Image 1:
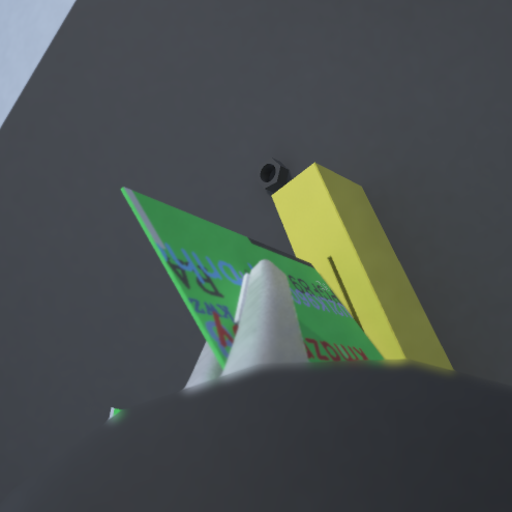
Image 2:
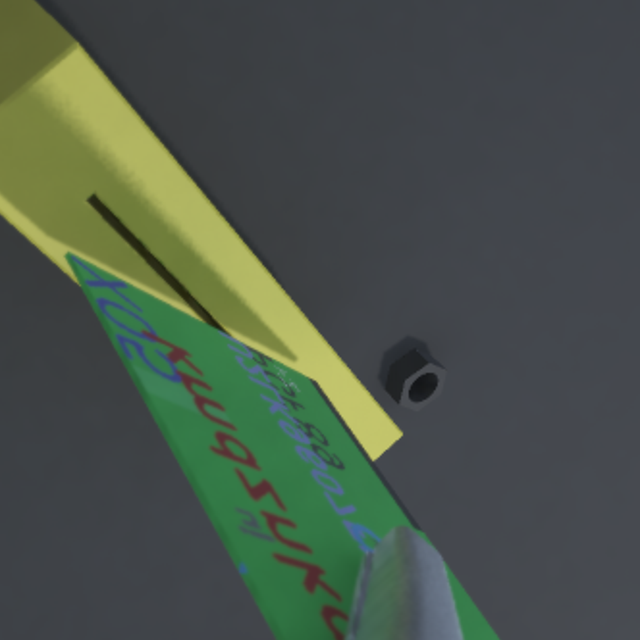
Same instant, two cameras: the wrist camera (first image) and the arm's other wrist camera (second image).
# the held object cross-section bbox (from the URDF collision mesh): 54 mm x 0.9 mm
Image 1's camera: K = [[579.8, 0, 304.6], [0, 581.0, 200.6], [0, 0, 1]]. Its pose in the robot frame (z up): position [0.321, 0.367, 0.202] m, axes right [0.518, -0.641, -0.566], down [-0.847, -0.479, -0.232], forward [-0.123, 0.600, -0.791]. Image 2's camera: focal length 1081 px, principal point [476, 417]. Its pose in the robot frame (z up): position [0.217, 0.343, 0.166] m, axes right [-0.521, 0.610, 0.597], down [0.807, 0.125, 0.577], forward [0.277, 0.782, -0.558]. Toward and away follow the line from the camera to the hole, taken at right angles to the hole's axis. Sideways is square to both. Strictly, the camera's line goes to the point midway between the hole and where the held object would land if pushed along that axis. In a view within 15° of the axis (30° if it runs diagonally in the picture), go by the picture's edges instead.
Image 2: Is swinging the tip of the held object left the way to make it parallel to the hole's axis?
Yes
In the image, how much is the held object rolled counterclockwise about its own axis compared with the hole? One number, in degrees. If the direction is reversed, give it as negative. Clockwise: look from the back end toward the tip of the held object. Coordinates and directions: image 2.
14
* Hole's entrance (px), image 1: [360, 329]
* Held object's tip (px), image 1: [356, 324]
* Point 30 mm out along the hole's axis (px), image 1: [307, 323]
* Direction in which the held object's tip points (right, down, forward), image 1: [0.49, 0.28, 0.82]
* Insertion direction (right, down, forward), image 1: [0.57, 0.23, 0.79]
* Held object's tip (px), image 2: [206, 326]
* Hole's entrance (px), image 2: [197, 307]
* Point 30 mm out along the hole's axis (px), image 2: [293, 418]
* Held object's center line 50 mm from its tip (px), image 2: [352, 553]
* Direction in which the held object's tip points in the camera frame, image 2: [-0.52, -0.64, 0.56]
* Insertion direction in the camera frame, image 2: [-0.60, -0.58, 0.56]
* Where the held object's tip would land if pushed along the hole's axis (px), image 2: [197, 315]
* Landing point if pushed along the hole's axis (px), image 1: [361, 325]
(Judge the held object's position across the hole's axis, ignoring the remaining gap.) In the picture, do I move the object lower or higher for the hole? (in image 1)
Move it lower in the picture.
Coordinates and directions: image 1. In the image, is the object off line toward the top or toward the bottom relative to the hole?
Toward the top
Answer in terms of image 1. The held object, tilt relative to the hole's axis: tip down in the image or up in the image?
Down
